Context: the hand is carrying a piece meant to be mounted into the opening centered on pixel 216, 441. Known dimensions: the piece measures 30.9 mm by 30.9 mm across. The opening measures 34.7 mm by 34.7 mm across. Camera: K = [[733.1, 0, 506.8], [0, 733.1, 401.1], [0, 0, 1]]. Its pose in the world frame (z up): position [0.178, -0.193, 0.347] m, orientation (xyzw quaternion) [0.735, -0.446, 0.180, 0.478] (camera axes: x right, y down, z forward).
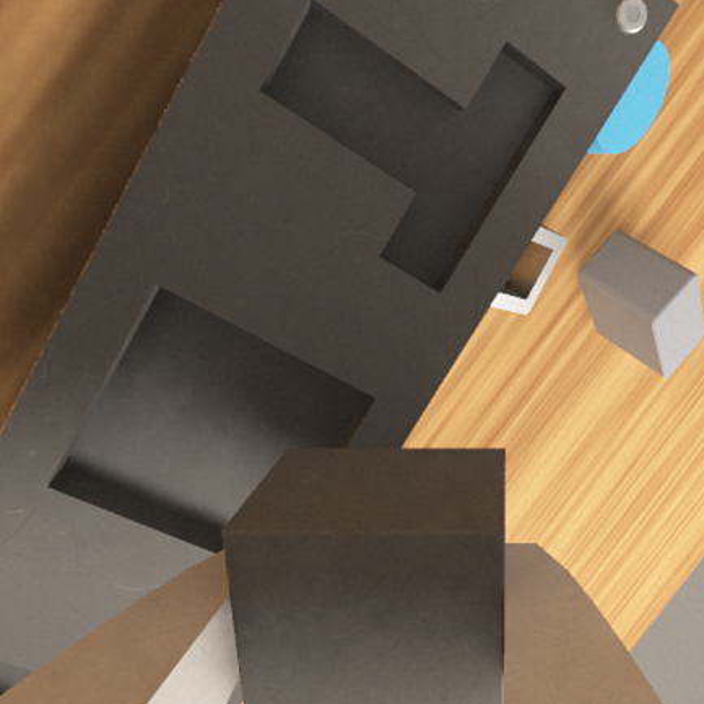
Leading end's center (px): [401, 544]
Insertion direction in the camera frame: [-0.23, -0.33, 0.92]
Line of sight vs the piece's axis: 29°
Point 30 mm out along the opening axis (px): [180, 541]
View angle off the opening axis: 23°
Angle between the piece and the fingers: 0°
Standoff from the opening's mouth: 13 mm
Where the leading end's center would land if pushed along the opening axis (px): [394, 505]
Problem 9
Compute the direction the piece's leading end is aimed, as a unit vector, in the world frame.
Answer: [0.09, -0.78, -0.62]
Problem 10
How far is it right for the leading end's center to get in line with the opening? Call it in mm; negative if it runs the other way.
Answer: -27
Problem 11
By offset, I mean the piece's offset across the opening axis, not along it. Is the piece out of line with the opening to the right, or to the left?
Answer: right
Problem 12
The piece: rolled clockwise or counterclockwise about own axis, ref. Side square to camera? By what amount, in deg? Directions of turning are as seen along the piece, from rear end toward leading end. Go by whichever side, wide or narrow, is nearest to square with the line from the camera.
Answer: Counterclockwise, 17°
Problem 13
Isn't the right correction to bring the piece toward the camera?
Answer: Yes
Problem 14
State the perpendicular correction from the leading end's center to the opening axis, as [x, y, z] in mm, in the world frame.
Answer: [-2.6, 22.6, -18.6]
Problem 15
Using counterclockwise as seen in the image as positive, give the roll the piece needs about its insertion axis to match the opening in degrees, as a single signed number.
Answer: -33
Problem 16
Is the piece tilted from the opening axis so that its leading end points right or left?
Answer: Right
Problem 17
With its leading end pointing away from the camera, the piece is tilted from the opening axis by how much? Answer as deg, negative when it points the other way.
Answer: +1
